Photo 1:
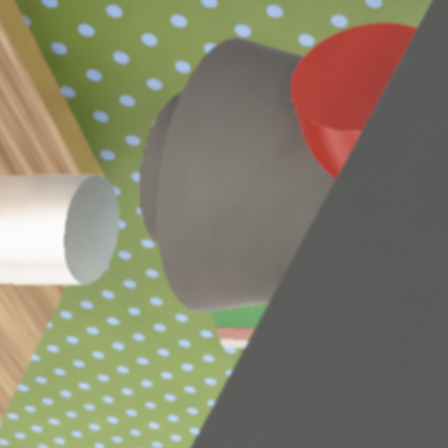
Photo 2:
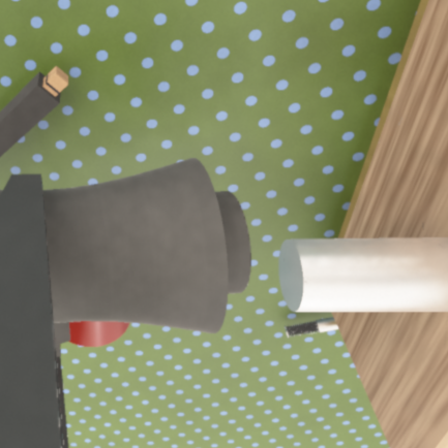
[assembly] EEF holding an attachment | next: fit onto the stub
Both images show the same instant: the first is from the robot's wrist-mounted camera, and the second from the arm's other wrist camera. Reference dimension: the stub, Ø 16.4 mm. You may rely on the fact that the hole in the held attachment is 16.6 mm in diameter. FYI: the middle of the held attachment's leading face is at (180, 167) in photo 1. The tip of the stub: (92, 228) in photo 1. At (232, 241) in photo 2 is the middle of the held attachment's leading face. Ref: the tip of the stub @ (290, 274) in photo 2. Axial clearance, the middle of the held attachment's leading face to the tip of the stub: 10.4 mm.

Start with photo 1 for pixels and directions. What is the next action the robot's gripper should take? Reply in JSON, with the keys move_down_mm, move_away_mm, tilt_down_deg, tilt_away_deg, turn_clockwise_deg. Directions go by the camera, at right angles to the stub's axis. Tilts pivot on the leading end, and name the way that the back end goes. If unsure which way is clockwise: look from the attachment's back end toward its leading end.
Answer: {"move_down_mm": 9.5, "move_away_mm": -6.9, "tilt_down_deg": -5, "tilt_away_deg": 3, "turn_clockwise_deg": 0}
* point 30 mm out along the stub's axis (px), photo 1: (280, 229)
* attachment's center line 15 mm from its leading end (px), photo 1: (267, 174)
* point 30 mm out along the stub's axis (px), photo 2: (157, 275)
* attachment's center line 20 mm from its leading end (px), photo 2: (152, 247)
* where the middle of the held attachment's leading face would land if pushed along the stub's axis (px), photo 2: (276, 240)
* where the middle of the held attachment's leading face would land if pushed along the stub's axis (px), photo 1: (120, 167)
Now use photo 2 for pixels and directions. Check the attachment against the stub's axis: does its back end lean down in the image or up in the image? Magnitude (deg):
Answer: 4° down
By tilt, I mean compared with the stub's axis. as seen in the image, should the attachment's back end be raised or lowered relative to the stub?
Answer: it should be raised.
